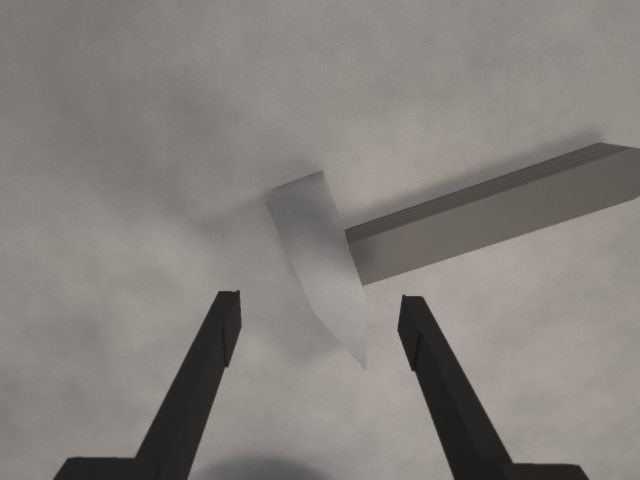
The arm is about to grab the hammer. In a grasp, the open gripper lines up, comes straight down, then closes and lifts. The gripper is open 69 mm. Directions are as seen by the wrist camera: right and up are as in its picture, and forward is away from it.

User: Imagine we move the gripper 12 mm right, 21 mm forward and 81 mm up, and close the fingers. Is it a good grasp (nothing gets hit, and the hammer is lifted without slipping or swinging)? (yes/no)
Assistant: no

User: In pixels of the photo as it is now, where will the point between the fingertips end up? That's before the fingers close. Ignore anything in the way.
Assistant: [345, 138]
